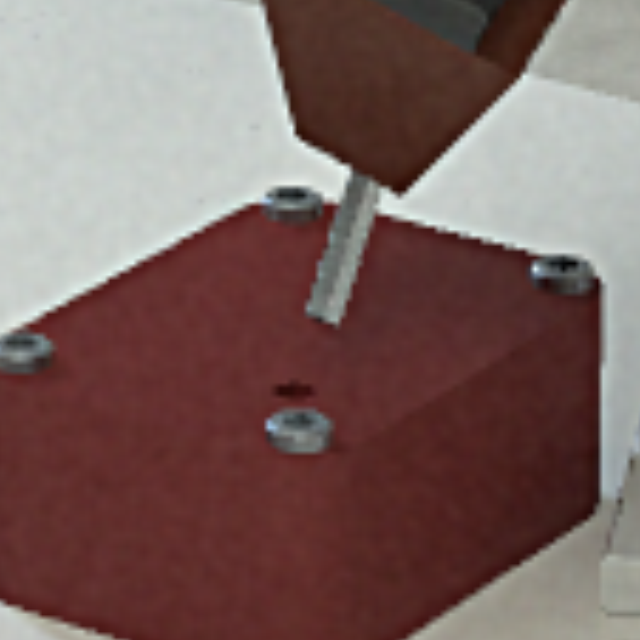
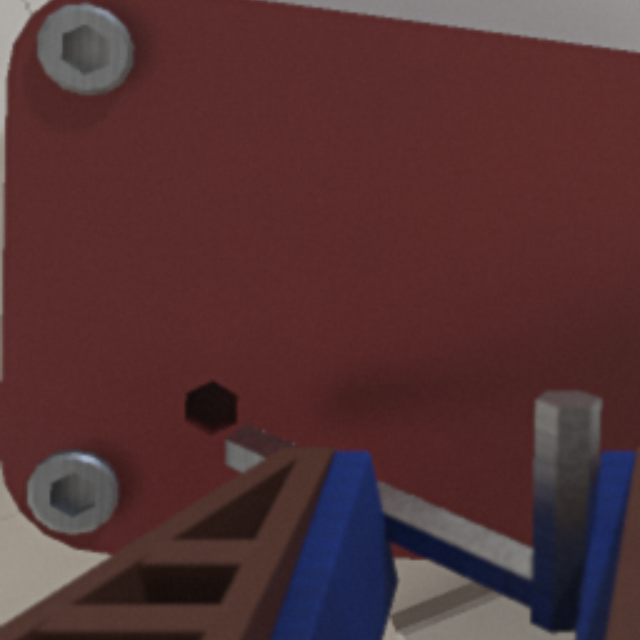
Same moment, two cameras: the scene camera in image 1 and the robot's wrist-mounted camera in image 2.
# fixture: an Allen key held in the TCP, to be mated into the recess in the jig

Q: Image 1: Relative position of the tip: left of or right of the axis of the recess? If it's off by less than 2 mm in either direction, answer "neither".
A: Right
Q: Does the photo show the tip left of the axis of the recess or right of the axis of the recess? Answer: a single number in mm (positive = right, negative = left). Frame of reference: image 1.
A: 2.6
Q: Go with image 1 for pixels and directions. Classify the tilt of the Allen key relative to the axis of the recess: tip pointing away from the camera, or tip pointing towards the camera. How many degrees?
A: Towards, 25°
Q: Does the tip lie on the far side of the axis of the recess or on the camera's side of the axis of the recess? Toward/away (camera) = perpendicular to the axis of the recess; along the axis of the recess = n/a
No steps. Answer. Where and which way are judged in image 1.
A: Far side
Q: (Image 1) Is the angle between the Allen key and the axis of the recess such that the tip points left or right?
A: Left
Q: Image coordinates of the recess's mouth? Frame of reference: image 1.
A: [294, 391]
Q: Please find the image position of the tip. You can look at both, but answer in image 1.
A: [320, 321]
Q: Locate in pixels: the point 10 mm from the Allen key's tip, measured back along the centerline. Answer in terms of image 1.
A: [350, 228]
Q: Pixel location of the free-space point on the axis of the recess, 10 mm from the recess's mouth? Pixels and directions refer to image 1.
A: [295, 299]
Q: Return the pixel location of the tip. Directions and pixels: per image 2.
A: [244, 447]
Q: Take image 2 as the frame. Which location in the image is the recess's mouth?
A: [211, 408]
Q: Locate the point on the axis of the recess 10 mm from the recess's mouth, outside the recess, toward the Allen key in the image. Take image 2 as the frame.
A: [213, 434]
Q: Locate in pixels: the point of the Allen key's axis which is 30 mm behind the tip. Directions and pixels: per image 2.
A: [490, 559]
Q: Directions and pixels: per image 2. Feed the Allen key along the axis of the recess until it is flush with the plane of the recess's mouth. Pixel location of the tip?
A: [241, 428]
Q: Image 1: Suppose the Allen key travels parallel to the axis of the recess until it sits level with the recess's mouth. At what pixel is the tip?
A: [320, 387]
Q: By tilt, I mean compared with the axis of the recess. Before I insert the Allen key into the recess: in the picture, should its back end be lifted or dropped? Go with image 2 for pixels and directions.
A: Lifted
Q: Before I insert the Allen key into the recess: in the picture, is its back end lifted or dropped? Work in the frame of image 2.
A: Dropped
